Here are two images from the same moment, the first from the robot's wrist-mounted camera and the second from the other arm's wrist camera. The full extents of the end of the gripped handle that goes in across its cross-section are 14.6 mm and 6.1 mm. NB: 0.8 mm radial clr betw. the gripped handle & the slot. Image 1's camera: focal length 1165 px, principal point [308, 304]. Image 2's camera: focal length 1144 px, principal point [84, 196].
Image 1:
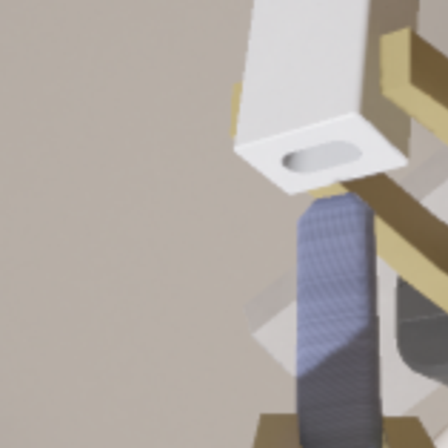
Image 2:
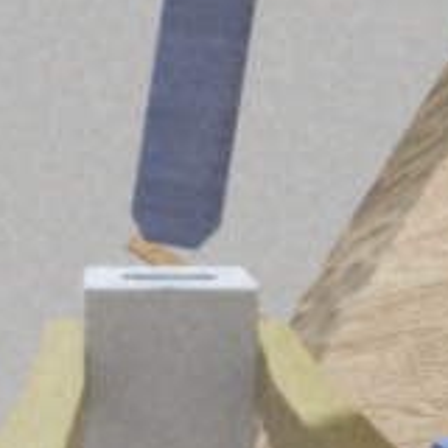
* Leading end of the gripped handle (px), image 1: [335, 201]
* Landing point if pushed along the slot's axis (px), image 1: [338, 172]
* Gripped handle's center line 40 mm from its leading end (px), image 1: [338, 396]
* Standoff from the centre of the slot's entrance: 0.60 cm
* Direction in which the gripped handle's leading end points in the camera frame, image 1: [0.00, -0.86, 0.52]
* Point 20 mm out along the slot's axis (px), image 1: [310, 256]
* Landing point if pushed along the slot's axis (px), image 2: [170, 283]
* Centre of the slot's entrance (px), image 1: [320, 157]
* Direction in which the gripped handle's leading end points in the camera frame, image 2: [-0.15, 0.99, 0.04]
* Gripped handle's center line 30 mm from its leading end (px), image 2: [200, 56]
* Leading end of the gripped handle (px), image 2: [171, 245]

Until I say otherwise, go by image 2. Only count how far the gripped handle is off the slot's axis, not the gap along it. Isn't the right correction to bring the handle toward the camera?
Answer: No

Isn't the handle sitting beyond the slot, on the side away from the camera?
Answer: No
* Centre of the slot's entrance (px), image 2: [168, 276]
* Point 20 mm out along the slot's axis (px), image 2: [169, 154]

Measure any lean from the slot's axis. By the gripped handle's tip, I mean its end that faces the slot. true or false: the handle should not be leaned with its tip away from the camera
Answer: false

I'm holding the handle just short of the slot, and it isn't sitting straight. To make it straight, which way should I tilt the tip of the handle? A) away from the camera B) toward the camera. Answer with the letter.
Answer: A

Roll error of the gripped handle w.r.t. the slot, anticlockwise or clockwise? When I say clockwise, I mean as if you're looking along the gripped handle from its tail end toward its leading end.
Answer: Clockwise

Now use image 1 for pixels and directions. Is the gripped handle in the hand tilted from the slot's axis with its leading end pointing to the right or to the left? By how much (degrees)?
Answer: Left, 5 degrees

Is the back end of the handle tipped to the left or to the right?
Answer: right
